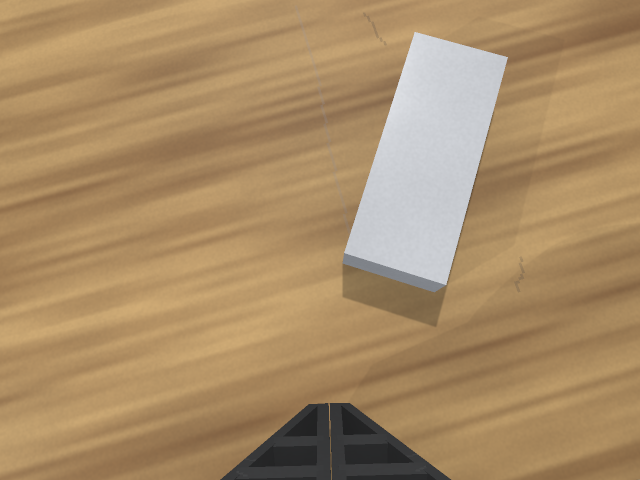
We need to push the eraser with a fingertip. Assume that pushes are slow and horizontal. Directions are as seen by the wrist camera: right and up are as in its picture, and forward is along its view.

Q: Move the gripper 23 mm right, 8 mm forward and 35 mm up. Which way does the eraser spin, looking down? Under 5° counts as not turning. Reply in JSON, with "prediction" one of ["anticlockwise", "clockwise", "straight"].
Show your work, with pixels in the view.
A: The push goes from (329, 418) to (436, 242).
In the view, it goes mostly up.
The center of mass is at (424, 161).
The push's line passes right of the center of mass.
Pushing up, right of the center of mass, turns it counterclockwise.
Answer: {"prediction": "anticlockwise"}

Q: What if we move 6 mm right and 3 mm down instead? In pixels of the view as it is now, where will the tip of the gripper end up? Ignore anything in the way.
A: (359, 436)
